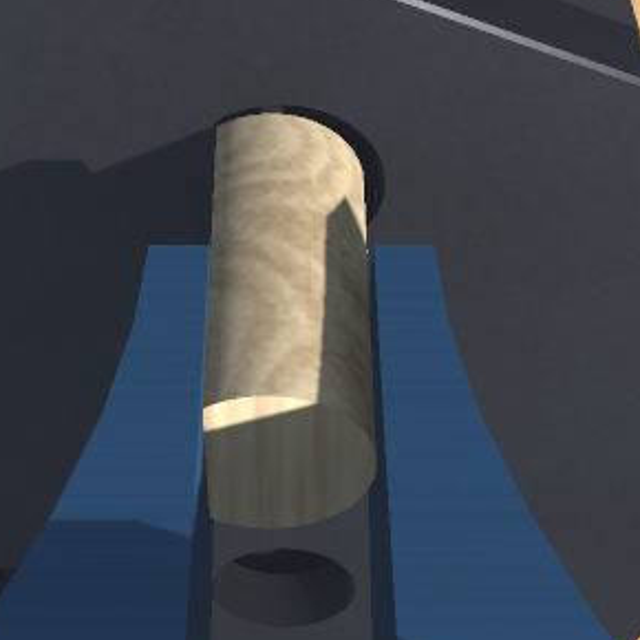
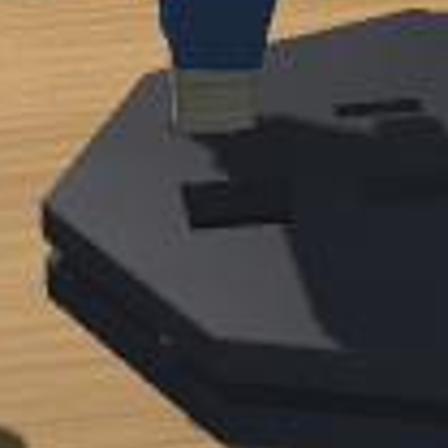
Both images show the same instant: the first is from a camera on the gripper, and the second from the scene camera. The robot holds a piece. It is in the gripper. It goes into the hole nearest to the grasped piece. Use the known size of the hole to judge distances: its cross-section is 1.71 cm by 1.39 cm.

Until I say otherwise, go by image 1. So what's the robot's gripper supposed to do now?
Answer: It's lined up and straight, so guide it straight in.
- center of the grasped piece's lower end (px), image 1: x=271, y=184
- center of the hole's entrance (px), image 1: x=280, y=186
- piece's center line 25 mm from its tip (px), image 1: x=268, y=424
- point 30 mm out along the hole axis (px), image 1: x=278, y=482
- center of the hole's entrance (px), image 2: x=215, y=122
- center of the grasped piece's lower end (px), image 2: x=214, y=123
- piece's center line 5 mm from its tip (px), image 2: x=213, y=97
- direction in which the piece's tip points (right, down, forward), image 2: [0.06, 0.94, 0.33]
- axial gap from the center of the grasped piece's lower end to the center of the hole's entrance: 0.1 mm
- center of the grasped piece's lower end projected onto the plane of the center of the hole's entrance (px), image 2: x=214, y=123
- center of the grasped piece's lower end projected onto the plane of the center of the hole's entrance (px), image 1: x=271, y=183
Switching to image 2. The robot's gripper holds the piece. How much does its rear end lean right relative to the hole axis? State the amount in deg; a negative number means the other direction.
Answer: 0
